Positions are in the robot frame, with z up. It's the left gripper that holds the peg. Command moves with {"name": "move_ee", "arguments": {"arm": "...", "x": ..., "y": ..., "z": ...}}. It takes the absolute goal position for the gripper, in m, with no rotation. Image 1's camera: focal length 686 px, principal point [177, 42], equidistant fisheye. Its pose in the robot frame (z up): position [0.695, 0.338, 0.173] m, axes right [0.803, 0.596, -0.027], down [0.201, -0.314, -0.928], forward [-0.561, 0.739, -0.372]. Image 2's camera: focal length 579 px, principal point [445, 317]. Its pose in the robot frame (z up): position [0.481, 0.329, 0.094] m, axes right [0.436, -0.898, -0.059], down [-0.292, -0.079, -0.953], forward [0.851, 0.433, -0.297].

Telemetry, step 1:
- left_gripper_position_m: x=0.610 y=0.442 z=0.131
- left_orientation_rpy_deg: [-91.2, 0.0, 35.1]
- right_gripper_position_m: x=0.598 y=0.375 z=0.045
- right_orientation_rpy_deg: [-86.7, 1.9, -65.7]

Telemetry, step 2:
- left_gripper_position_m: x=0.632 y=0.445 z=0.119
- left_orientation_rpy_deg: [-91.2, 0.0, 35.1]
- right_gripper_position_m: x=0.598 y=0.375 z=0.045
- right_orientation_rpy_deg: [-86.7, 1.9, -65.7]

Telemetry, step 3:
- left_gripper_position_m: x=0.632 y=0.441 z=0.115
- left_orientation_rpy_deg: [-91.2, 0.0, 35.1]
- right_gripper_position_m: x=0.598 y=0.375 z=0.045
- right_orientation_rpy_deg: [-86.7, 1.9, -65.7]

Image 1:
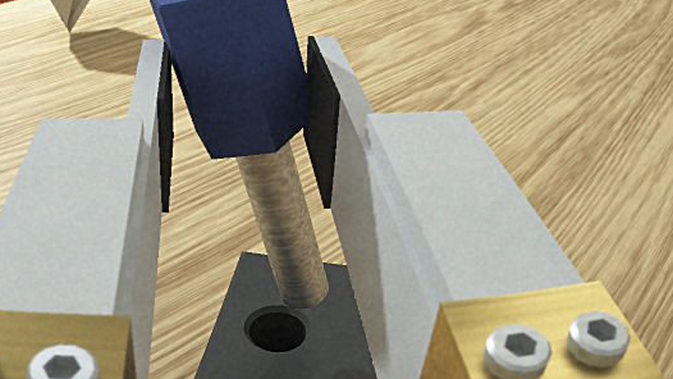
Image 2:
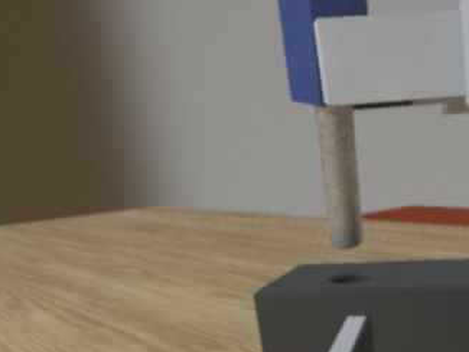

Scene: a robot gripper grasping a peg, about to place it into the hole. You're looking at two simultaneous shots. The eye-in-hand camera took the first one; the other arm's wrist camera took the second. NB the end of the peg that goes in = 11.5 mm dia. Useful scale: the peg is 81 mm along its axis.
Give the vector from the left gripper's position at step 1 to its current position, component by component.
x=0.022 y=-0.001 z=-0.016
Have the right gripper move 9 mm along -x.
{"name": "move_ee", "arguments": {"arm": "right", "x": 0.589, "y": 0.375, "z": 0.045}}
